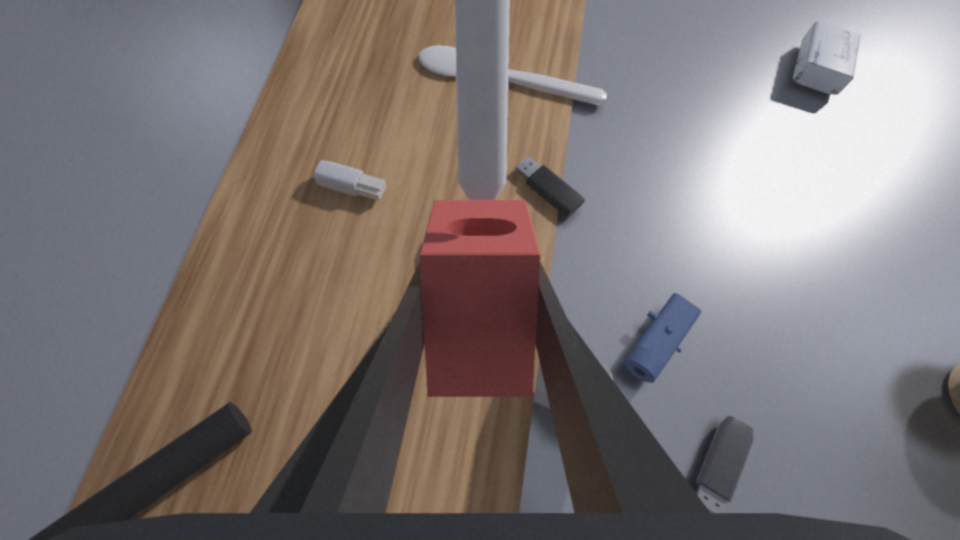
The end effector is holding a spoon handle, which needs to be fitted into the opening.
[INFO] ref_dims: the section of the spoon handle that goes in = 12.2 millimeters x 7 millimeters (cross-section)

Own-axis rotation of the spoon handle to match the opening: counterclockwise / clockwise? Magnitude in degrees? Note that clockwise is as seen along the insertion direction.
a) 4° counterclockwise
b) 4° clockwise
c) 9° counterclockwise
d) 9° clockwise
a
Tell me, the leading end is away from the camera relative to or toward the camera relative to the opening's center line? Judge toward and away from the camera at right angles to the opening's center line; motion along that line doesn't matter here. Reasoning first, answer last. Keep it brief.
Leading end at (481, 198), opening at (481, 226)
Gap along the axis ≈ 10.0 mm
Pushed straight in, it lands at (481, 234)
Its miss has a component of 7.8 px toward the camera
Scale that way ≈ 1.3 px/mm
Offset = 7.8 / 1.3 = 6.0 mm
So: Toward
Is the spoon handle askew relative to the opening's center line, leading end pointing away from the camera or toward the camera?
Toward
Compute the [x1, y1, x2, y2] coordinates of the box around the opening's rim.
[446, 218, 516, 236]
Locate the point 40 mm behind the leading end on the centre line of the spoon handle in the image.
(482, 25)
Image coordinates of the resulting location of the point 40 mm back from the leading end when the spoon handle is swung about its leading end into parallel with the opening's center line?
(482, 25)
